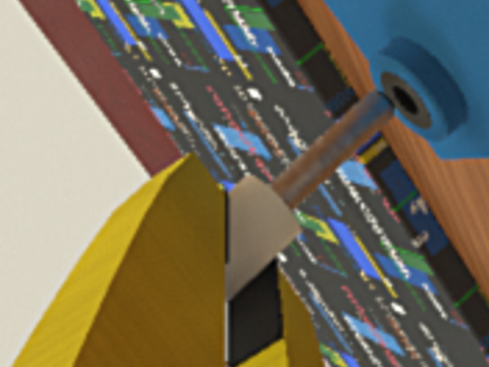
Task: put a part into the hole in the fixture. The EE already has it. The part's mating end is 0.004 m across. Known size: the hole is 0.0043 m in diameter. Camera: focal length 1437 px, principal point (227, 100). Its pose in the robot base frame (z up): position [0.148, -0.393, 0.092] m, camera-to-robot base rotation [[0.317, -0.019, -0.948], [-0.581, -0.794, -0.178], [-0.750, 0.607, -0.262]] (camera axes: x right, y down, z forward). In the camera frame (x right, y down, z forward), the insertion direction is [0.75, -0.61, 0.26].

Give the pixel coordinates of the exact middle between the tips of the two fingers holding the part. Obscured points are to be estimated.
(227, 240)
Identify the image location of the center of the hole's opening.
(405, 100)
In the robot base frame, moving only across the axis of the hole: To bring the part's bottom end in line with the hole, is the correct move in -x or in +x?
+x
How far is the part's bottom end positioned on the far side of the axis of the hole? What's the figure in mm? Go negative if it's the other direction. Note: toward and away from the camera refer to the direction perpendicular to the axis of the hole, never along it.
1.7
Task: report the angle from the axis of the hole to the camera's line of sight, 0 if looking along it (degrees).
69.4 degrees
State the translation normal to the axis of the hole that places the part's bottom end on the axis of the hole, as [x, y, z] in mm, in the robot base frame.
[2.0, -1.0, 0.0]
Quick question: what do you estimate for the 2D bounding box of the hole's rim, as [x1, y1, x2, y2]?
[392, 85, 419, 115]
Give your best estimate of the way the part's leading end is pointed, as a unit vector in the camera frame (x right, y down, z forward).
[0.72, -0.64, 0.25]
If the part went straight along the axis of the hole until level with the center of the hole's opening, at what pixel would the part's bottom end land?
(393, 93)
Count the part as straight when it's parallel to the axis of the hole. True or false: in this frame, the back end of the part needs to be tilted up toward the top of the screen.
True
